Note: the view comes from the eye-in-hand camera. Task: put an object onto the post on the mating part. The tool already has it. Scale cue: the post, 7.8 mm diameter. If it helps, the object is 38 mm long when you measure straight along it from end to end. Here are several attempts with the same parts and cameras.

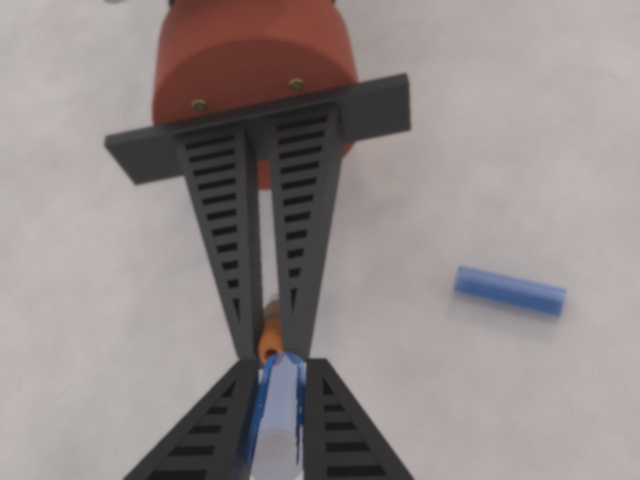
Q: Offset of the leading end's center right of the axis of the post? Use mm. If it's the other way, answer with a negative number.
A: 4

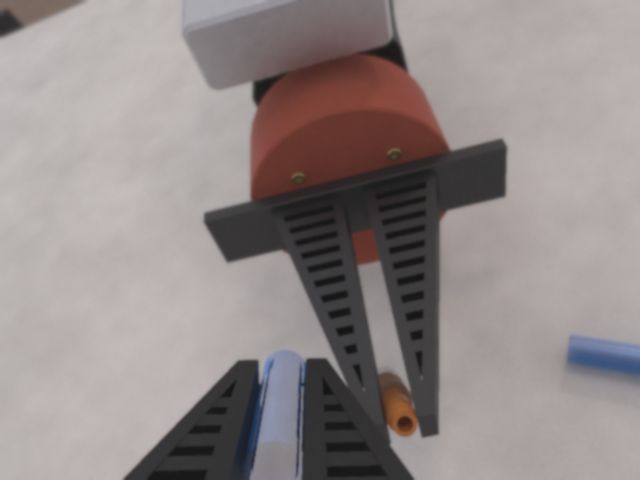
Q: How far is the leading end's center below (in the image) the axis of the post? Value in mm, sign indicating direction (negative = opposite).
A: -13
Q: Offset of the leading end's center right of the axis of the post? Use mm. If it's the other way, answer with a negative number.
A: -29

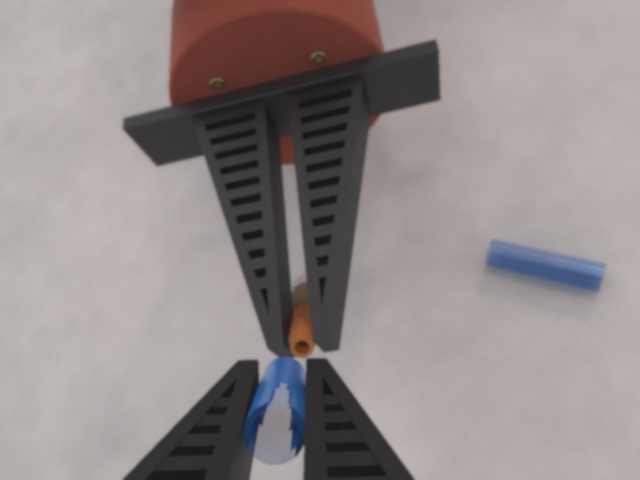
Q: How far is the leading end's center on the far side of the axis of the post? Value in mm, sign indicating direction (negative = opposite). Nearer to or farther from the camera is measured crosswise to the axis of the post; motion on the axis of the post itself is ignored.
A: 3
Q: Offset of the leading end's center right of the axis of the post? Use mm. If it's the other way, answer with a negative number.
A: -3

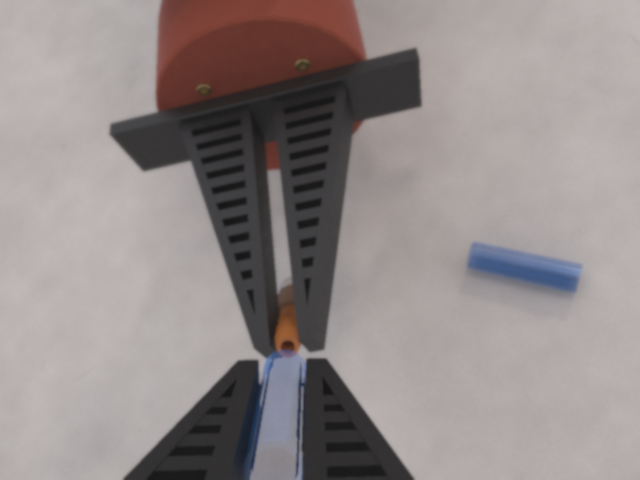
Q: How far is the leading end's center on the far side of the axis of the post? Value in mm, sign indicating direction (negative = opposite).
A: 0
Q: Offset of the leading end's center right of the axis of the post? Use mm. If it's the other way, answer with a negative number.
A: 0

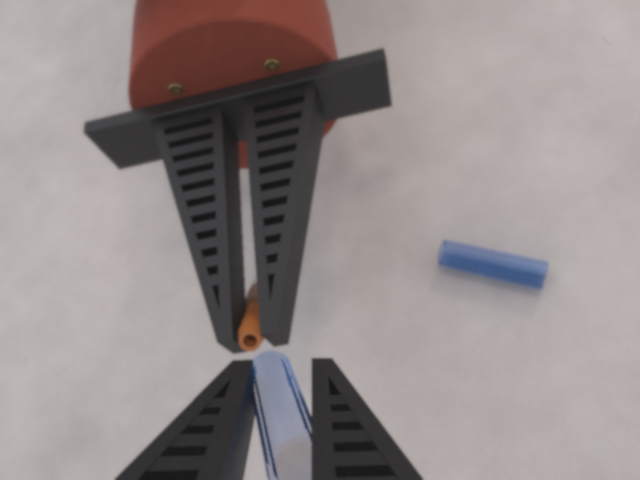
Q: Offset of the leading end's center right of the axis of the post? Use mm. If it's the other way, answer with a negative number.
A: 7
